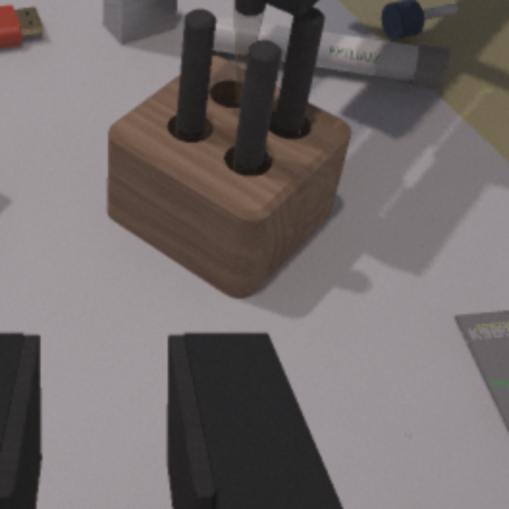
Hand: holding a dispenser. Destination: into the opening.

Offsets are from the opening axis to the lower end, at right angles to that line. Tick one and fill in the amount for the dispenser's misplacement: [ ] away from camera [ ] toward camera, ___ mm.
Toward camera, 8 mm
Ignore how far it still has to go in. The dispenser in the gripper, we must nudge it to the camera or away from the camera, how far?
Away from the camera, 8 mm.
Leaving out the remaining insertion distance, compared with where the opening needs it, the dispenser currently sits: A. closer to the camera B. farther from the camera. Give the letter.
A
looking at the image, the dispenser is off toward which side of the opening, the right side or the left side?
the right side
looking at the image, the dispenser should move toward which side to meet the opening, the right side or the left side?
the left side
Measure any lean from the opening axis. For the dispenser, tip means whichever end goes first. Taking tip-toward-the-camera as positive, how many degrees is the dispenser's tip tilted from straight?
-3 degrees
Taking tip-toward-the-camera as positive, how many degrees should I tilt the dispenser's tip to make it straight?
3 degrees
